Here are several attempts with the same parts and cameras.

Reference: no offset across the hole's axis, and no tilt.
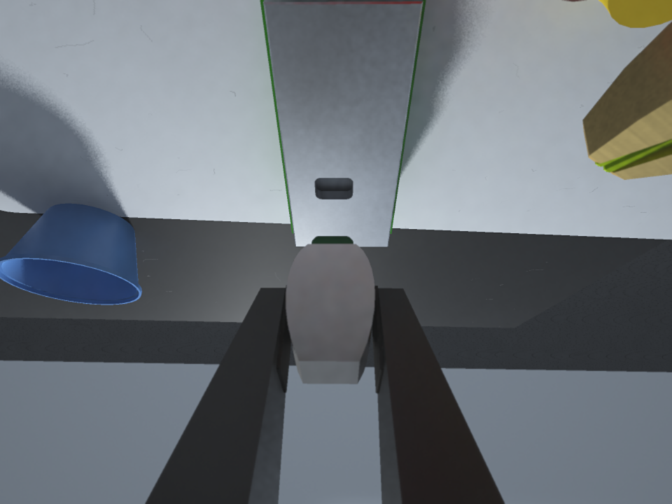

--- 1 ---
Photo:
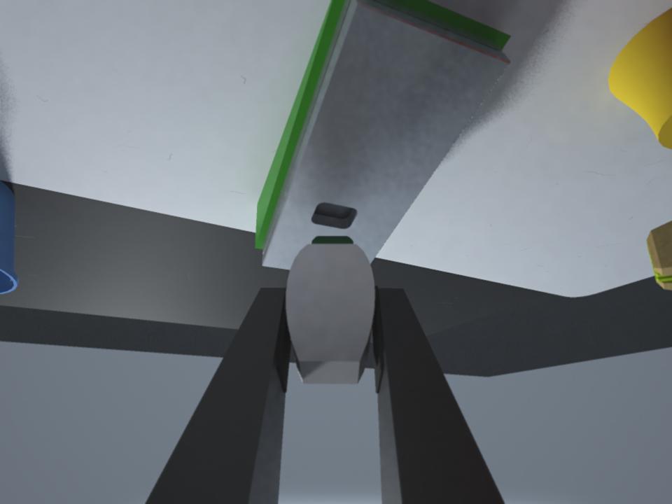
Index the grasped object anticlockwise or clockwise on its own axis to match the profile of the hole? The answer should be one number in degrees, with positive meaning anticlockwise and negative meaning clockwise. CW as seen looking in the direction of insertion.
-21
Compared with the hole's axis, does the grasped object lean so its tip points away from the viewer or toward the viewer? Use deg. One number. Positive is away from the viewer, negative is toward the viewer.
2
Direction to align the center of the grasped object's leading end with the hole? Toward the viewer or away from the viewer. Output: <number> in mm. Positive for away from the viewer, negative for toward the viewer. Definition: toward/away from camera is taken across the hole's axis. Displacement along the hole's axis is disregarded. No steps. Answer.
-3
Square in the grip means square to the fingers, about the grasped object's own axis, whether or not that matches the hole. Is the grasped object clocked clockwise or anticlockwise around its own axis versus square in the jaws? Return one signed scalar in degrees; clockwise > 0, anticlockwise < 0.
0
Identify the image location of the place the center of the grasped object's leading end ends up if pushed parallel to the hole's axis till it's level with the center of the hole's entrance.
[330, 224]
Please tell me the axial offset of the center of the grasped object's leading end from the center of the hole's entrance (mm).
9

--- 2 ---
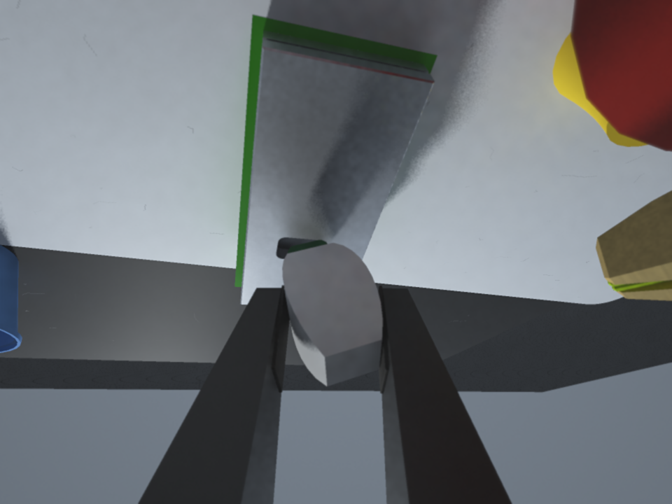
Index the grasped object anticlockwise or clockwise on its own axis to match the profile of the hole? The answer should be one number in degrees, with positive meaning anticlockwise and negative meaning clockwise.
-14
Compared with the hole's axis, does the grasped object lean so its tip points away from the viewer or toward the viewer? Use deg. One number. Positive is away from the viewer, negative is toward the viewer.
5
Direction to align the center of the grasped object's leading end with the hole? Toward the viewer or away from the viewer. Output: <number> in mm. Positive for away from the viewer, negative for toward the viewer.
1
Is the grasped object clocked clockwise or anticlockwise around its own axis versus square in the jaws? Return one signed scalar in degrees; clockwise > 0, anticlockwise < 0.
-1
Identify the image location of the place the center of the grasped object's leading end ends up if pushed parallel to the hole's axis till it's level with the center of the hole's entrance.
[306, 247]
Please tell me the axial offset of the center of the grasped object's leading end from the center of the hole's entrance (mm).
2

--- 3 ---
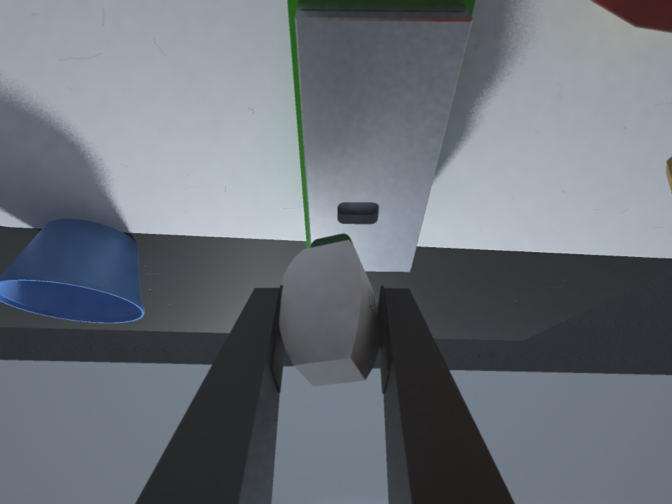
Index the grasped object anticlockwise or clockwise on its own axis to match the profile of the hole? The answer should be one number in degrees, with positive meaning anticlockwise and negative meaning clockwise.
-18
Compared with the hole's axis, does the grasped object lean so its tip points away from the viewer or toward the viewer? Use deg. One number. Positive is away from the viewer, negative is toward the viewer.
0
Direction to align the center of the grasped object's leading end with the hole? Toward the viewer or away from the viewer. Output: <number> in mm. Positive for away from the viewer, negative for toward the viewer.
-1
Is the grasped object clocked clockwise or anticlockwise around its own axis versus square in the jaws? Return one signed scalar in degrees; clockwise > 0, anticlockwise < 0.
-18
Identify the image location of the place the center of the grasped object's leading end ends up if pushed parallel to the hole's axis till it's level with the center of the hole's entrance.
[333, 215]
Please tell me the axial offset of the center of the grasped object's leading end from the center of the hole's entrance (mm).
13

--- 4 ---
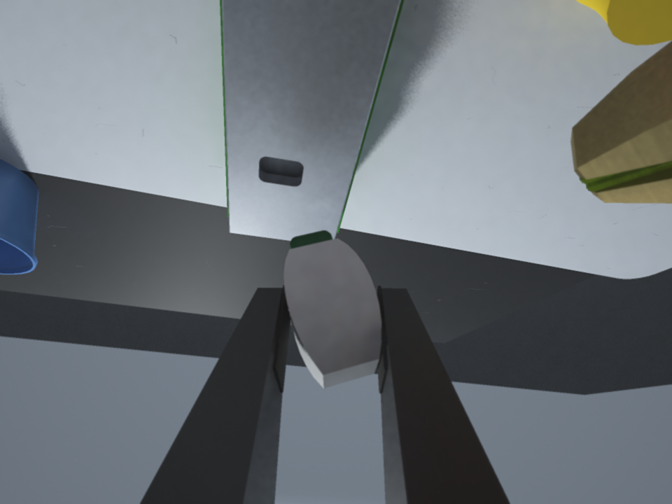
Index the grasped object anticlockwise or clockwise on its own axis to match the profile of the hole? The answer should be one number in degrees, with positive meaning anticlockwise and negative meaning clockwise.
-11
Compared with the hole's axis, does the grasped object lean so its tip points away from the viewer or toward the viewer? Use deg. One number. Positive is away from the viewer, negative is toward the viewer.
-6
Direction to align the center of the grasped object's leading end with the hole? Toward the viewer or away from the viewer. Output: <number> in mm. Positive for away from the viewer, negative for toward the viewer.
-10
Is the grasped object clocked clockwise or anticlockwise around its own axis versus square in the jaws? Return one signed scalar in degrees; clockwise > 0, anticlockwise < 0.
1
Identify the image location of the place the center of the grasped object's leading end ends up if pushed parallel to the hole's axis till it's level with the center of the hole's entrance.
[313, 201]
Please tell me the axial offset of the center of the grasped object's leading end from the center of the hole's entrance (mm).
18

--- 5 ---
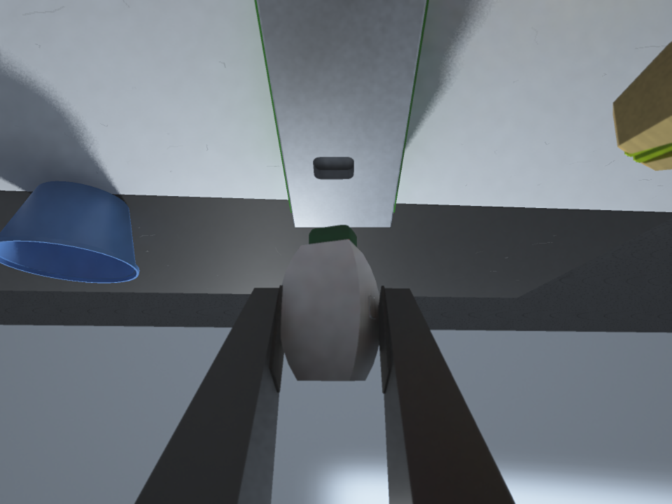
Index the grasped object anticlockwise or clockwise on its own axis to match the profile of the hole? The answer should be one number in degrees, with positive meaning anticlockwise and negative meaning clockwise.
-20
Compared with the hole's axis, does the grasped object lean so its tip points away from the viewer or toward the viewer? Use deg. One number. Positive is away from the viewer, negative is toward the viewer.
-17
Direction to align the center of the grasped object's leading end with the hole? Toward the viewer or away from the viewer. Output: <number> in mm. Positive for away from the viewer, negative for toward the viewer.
0
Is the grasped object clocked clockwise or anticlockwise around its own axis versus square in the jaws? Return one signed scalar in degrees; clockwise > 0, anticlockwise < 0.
-20
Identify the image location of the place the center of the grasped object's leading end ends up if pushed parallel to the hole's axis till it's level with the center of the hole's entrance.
[334, 167]
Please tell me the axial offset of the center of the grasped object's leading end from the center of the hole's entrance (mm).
26

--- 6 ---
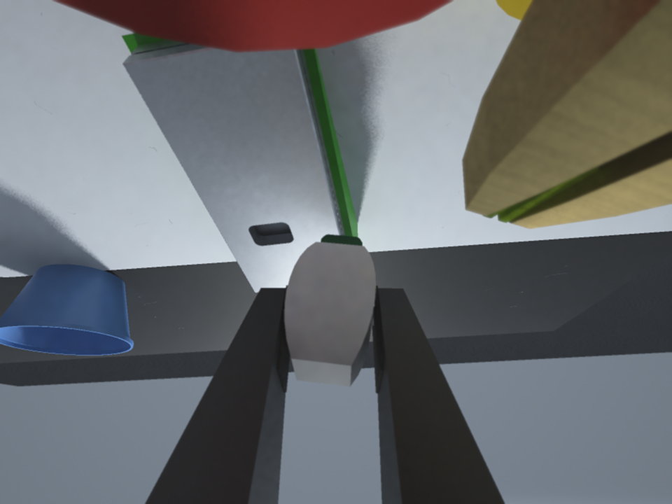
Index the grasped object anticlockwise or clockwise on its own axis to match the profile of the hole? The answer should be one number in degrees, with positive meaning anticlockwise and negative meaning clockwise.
9
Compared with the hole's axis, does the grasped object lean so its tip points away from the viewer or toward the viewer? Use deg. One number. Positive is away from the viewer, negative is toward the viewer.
-2
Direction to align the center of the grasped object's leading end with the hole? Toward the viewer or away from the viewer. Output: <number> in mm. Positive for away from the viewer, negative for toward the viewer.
6
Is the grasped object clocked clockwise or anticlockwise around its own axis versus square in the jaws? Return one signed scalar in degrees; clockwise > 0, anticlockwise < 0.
0
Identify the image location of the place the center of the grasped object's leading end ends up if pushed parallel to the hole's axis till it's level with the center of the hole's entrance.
[342, 228]
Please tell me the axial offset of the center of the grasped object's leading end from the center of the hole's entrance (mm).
7

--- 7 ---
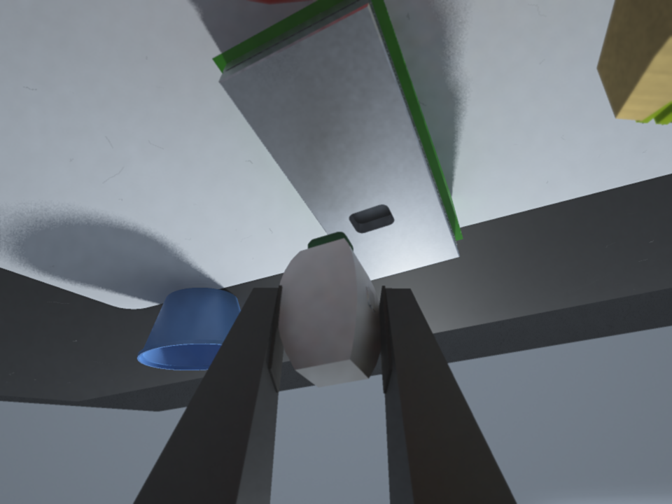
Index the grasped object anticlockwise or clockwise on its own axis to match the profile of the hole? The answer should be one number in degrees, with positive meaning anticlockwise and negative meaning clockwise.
3
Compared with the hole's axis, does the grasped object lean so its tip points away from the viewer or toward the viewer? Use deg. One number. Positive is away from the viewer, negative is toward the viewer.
-2
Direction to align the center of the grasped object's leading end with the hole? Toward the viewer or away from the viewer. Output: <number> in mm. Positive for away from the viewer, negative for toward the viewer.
1
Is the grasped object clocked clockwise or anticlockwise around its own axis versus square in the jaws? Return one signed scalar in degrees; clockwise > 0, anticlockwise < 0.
-22
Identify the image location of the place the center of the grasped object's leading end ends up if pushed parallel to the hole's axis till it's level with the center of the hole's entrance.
[331, 218]
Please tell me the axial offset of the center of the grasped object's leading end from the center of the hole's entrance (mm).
11
